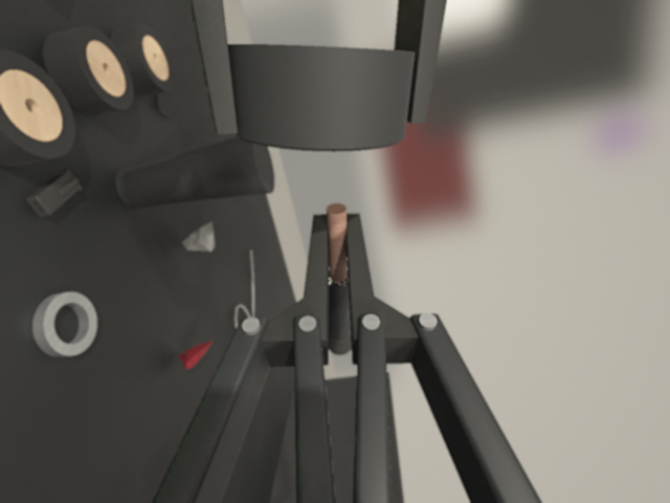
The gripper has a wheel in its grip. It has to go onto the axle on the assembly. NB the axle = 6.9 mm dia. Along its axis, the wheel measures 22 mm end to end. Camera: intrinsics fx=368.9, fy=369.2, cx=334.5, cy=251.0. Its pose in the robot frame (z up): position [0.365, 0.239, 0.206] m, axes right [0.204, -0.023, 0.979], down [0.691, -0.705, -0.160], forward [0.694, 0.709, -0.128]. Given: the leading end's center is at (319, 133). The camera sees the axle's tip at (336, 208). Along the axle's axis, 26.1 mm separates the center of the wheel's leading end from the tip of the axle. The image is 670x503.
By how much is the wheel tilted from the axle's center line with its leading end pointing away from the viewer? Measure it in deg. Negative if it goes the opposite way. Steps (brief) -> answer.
If it were straight, the wheel would be seen about 68° from end-on
It's seen about 80° from end-on
Its back end leans 80 - 68 = 12° away from the viewer, so its leading end points toward the viewer
=> -12
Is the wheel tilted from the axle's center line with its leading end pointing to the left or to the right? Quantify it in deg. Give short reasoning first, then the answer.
Leading end at (319, 133)
20 mm back along its center line: (321, 56)
If it were straight, that would be at (315, 58)
The difference has a component of 5.1 px to the right
At about 3.77 px/mm, that's 5.1 / 3.77 = 1.4 mm
Its back end leans asin(1.4 / 20) = 4° that way, so its leading end points to the left
=> left, 4 deg
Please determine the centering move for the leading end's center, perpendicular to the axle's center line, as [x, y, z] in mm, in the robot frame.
[0.7, -0.4, 4.2]
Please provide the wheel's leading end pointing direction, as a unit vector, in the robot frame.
[0.92, -0.30, -0.24]
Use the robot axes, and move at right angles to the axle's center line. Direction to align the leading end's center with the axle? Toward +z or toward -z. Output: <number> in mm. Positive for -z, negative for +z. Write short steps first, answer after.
Move to the right ≈ 4.3 mm, along [0.18, 0.01, 0.98]
Move away from the viewer ≈ -0.4 mm, along [0.09, 1.00, -0.03]
z: 4.3 × 0.98 + -0.4 × -0.03 = 4.2 mm
=> -4.2
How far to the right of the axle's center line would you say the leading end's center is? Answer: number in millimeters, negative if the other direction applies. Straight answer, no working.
-4.3
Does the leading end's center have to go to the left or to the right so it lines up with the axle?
right
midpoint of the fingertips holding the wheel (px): (322, 122)
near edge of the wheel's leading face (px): (320, 152)
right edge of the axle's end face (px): (346, 208)
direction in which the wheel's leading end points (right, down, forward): [-0.04, 0.89, 0.46]
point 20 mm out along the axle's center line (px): (334, 153)
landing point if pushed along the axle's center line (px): (323, 208)
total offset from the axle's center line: 4.3 mm
